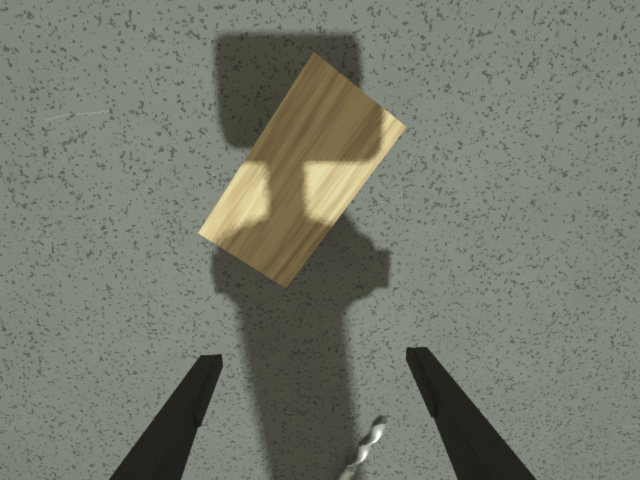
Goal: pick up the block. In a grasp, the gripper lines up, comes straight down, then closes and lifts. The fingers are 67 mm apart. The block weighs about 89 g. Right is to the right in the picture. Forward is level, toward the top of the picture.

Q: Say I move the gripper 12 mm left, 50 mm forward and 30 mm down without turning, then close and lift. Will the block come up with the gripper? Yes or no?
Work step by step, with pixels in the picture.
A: Open fingertips: [200, 208] and [364, 203]
Their height above the table: 37 mm
Way in: clear.
The fingers overlap it by 11 mm from their tips.
Width at the pads: 52 mm
Once gripped, the pads press on it about 25° from head-on.
Weight: about 89 g
Center of mass: [300, 174], 14 mm horizontally from the middle of where it's gripped
The pads can hold that.
Answer: Yes

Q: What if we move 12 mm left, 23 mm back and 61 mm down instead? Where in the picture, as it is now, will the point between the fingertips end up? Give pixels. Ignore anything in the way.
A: [292, 322]

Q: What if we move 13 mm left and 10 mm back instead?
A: [279, 379]
